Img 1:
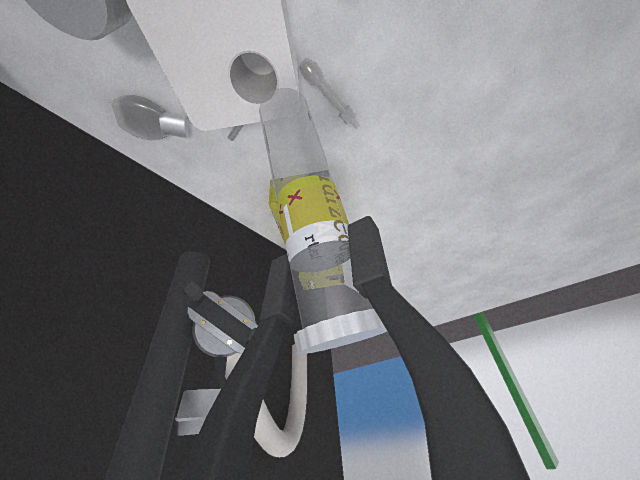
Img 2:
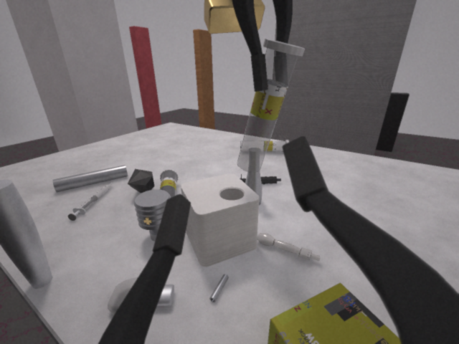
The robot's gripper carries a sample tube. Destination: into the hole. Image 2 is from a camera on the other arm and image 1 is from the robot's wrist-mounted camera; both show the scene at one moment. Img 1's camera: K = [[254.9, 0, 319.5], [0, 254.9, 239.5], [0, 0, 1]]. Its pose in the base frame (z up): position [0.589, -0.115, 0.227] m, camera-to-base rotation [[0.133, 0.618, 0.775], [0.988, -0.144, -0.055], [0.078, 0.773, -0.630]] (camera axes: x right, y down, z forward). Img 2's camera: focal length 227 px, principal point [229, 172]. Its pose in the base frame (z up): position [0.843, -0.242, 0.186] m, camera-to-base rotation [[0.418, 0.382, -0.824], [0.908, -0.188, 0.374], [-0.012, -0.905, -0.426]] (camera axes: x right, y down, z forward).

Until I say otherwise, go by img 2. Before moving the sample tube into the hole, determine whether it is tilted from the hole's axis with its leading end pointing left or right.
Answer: left
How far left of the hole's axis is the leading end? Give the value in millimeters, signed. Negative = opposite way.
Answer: -18
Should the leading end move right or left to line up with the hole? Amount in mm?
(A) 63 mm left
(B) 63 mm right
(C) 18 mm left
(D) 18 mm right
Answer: C
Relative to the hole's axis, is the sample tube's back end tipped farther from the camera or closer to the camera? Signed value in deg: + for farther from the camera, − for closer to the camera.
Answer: -8
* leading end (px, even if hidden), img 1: [283, 111]
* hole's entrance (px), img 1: [253, 80]
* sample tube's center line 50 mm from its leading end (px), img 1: [303, 183]
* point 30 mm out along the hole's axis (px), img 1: [248, 102]
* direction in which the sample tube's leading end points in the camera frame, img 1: [-0.24, -0.86, 0.45]
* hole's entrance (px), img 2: [231, 193]
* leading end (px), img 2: [248, 166]
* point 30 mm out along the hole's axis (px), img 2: [231, 168]
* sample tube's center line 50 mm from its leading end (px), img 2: [261, 122]
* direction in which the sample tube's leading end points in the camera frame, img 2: [-0.20, 0.82, 0.54]
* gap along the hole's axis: 32 mm
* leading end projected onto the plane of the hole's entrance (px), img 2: [247, 192]
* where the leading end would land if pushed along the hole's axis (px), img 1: [284, 87]
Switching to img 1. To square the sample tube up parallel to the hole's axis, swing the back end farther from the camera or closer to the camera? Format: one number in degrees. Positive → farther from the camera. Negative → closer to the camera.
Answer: -8
